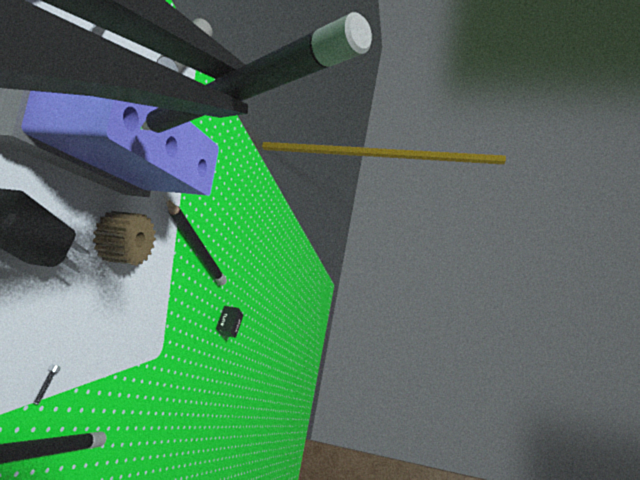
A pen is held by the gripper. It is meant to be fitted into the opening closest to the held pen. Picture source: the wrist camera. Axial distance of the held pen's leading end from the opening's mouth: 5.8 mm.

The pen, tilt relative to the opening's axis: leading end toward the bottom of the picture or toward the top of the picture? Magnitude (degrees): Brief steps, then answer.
Leading end at (141, 128)
50 mm back along its center line: (189, 107)
If it were straight, that would be at (234, 133)
The difference has a component of 23.1 px toward the top of the picture
At about 2.38 px/mm, that's 23.1 / 2.38 = 9.7 mm
Its rear end leans asin(9.7 / 50) = 11° that way, so its leading end points toward the bottom of the picture
Answer: down, 11°

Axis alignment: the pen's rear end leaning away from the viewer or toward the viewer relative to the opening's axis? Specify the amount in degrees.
toward, 31°

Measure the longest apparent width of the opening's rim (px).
25 px

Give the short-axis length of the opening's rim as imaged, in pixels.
16 px

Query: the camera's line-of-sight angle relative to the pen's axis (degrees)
25°

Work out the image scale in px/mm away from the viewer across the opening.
1.4

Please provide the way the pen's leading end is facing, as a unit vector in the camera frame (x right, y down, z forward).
[-0.69, -0.01, 0.73]

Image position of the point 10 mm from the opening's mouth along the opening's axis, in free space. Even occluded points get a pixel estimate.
(148, 119)

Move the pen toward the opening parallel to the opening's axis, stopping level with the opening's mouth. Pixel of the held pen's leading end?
(130, 128)

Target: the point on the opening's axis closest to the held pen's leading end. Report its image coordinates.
(141, 119)
